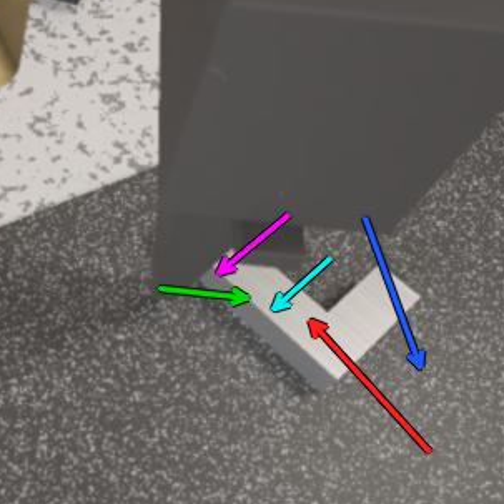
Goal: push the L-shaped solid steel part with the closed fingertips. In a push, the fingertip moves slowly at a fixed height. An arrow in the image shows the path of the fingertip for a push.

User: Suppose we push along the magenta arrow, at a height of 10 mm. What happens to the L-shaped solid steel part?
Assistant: It slides, and turns counterclockwise by about 25° (seen from above).
